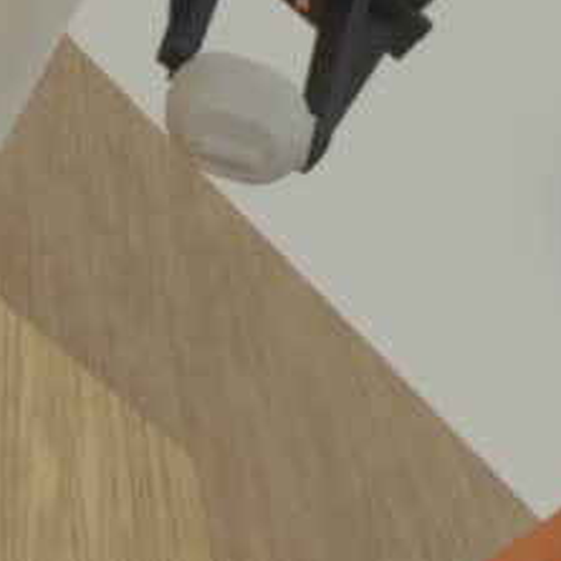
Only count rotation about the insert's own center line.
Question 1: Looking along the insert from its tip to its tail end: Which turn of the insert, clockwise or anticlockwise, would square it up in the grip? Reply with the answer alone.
Clockwise

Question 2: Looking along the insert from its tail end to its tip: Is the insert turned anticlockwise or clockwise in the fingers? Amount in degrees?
Clockwise, 25.2°
